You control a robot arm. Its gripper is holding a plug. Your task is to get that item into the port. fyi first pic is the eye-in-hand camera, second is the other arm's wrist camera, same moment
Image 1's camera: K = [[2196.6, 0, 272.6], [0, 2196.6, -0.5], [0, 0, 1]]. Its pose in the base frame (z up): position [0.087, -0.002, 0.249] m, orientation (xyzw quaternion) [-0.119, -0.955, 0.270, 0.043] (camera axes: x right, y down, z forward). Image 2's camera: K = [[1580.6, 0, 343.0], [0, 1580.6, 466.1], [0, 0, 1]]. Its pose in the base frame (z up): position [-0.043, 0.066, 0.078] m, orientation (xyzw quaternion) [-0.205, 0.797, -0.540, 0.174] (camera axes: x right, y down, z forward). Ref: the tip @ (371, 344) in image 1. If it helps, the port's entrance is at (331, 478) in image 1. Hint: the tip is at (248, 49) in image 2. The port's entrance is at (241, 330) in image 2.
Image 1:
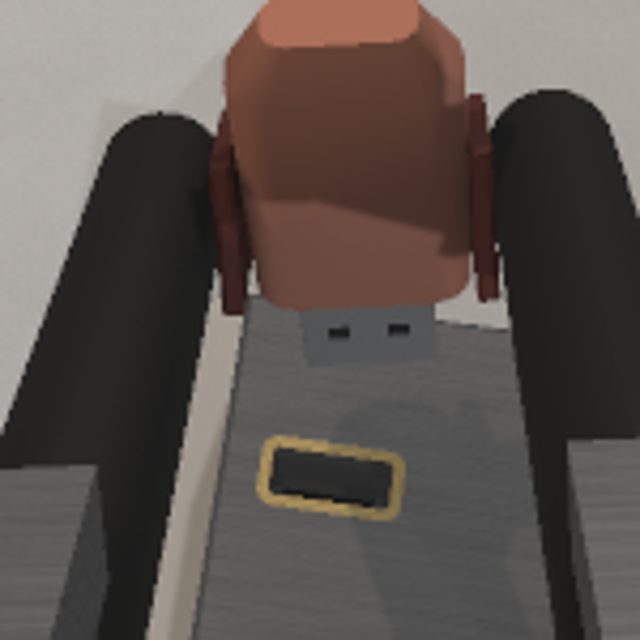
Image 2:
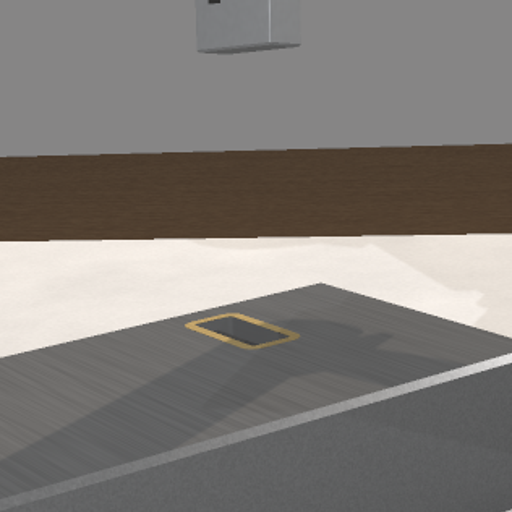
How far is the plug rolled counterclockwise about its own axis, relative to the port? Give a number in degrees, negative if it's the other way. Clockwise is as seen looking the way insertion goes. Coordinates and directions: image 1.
+9
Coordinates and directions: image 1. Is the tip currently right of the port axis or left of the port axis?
Right
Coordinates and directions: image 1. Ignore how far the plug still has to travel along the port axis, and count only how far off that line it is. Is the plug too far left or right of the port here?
right
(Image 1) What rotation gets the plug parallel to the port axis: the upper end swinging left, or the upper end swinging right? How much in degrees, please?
Right, 7°
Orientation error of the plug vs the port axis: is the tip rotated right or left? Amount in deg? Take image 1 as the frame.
Right, 7°
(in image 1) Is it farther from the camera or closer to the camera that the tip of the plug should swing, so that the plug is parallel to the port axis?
Farther
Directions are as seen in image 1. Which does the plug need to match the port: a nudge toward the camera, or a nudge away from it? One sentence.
It needs a nudge toward the camera.
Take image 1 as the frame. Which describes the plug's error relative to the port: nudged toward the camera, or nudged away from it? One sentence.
It's nudged away from the camera.
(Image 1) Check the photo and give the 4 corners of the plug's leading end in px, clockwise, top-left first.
(306, 326), (435, 320), (438, 361), (307, 368)
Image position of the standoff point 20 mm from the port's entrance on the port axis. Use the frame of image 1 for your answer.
(339, 407)
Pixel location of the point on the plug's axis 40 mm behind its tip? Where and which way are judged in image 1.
(343, 70)
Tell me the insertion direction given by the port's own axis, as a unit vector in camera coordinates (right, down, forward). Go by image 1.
[-0.02, 0.53, 0.85]
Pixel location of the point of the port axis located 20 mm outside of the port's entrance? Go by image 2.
(227, 153)
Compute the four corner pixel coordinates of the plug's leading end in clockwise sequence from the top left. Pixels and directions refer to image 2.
(195, 52), (270, 44), (302, 46), (227, 54)
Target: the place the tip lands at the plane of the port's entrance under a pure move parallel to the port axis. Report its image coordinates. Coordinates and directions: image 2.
(269, 330)
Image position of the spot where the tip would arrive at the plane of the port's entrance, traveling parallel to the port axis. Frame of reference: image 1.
(354, 460)
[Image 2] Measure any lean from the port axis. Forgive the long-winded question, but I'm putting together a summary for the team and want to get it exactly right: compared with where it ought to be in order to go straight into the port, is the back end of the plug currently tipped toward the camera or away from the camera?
Away
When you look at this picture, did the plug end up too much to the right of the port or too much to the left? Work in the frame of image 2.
right
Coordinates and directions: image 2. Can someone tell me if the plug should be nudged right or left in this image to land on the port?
It should be nudged left.
